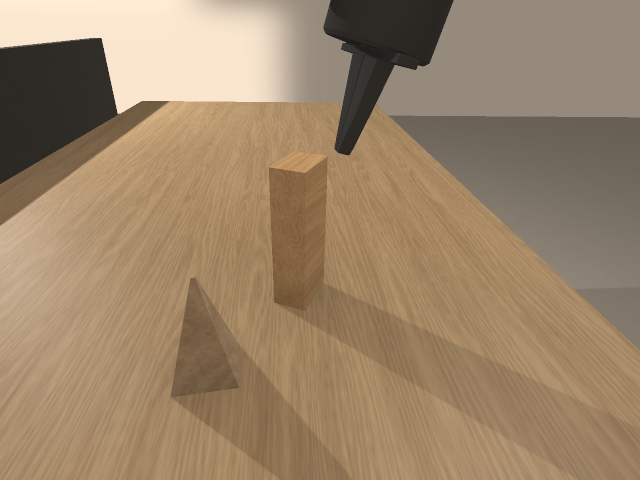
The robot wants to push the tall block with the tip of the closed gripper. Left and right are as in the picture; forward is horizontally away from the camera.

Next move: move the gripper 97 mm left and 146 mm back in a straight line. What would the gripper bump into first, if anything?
The tall block
